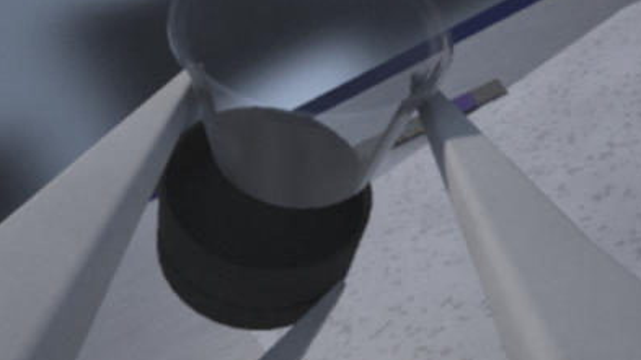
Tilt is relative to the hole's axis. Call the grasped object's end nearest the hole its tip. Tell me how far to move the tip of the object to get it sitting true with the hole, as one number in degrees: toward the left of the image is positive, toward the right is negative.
4°

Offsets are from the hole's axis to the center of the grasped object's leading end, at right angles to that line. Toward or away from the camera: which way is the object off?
Toward the camera

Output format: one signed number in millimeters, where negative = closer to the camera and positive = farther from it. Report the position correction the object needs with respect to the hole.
4

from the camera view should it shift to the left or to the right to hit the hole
to the left

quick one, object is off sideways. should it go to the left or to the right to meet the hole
to the left

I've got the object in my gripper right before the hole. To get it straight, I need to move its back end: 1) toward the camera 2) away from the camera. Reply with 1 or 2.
1
